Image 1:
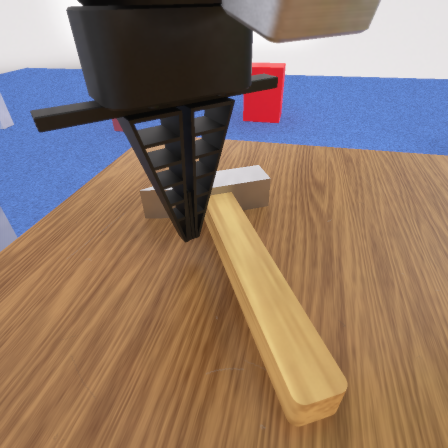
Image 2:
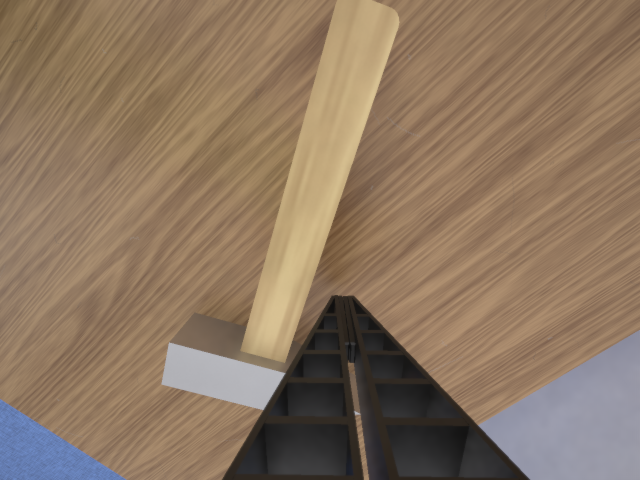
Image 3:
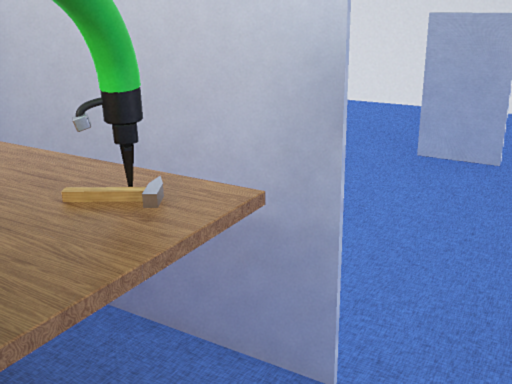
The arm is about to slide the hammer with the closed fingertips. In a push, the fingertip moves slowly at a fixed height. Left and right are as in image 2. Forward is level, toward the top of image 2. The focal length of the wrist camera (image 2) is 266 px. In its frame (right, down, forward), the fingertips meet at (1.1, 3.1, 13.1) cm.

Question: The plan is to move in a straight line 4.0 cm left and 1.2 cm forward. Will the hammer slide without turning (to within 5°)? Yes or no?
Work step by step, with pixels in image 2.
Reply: The push goes from (342, 303) to (259, 280).
In image 2, it goes mostly left.
The center of mass is at (257, 353).
The push's line passes above the center of mass.
Pushing left, above the center of mass, turns it counterclockwise.
Answer: No
